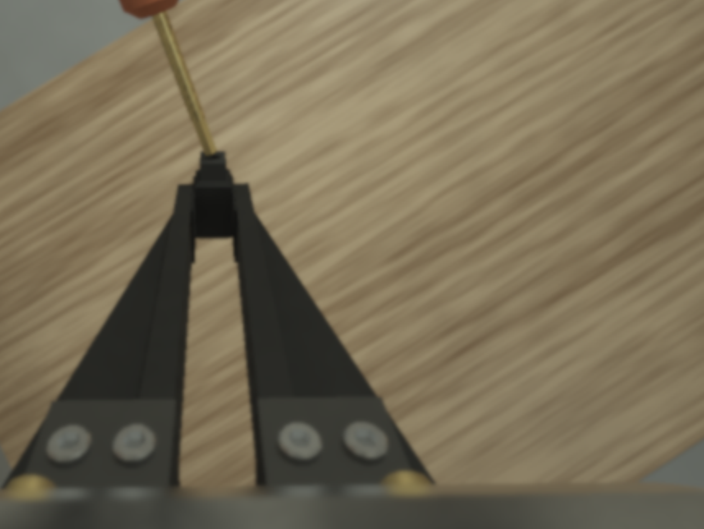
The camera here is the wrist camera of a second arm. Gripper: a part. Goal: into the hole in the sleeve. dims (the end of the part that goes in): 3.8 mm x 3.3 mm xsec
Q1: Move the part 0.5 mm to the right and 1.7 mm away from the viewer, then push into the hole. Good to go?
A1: No. Swing the part's rear end 18 deg to the right, pivoting on its leading end. Twist it 13 deg clockwise, as seen from its rear end. Then make that move, and push it straight in.
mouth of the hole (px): (212, 156)
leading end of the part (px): (210, 152)
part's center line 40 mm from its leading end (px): (155, 5)
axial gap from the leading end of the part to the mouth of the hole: 1.7 mm
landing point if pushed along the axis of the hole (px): (210, 158)
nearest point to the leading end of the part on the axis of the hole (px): (212, 150)
